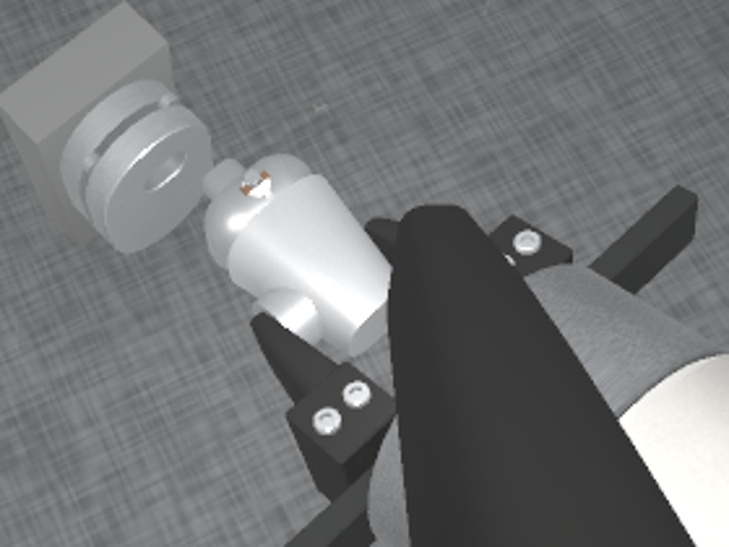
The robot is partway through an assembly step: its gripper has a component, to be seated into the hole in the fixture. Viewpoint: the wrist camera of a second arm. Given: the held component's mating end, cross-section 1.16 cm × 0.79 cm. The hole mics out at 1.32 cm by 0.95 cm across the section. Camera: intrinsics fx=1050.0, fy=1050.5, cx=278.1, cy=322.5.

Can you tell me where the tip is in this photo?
[217, 174]

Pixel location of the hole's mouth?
[165, 172]

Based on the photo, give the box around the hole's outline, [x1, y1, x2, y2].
[145, 153, 185, 191]

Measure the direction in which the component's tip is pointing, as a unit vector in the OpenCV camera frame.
[-0.67, -0.65, 0.36]

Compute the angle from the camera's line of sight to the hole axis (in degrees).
67°

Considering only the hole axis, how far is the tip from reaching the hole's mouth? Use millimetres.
9.4 mm

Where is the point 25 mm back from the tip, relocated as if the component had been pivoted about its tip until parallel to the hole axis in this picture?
[286, 243]

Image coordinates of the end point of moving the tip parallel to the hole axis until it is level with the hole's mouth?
[192, 149]

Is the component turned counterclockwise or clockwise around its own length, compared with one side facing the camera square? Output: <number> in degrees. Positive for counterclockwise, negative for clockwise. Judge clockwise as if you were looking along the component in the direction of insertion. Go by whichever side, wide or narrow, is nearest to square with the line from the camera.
-20

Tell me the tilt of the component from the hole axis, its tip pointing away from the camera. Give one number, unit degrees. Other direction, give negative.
8

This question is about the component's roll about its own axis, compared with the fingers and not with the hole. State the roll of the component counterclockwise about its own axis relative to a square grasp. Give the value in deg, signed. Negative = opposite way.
0

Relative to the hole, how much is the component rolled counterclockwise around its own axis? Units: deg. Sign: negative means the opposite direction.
-2
